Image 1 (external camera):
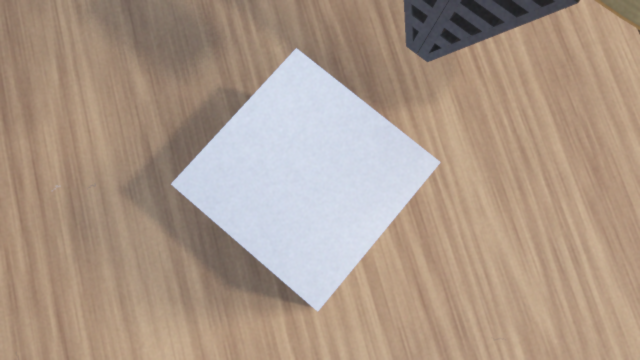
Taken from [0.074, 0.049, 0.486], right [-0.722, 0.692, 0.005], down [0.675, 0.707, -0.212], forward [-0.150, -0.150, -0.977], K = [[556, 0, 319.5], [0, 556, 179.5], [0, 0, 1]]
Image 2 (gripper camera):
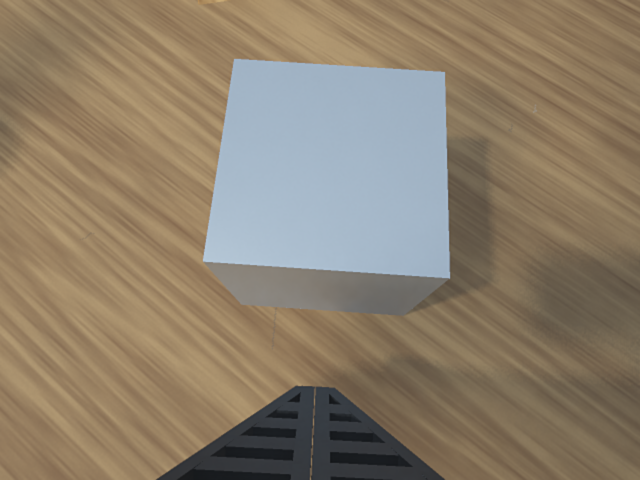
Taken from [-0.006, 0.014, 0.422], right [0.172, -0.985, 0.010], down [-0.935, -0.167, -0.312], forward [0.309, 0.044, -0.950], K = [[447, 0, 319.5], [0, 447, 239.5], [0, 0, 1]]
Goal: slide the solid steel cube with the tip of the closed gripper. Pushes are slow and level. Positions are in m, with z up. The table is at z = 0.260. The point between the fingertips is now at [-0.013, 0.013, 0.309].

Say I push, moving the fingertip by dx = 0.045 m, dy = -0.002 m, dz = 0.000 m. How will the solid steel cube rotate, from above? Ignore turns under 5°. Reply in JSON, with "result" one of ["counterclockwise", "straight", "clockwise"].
{"result": "counterclockwise"}

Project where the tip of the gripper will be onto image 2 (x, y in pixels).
[351, 240]

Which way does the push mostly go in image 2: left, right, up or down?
up

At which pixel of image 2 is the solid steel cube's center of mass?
[329, 203]

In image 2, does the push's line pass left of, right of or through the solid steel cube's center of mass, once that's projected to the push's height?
Right of it
